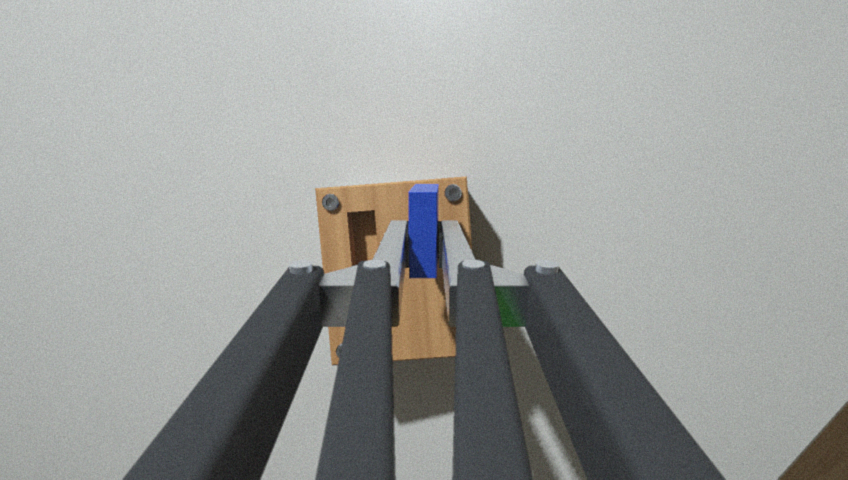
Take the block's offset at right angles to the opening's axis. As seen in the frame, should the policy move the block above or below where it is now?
Below
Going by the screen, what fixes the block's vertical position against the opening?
Bring it lower
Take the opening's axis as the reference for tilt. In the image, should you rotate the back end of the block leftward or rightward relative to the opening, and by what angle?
Rightward, 2°
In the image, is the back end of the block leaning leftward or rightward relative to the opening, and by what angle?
Leftward, 2°
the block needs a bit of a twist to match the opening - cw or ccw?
ccw
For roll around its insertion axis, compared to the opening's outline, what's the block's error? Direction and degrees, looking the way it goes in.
Clockwise 5°
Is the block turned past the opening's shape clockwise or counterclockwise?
clockwise
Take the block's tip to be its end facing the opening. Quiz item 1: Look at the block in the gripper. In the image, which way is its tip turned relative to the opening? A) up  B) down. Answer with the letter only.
A
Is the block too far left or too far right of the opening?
right
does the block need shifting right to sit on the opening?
no
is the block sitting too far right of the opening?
yes
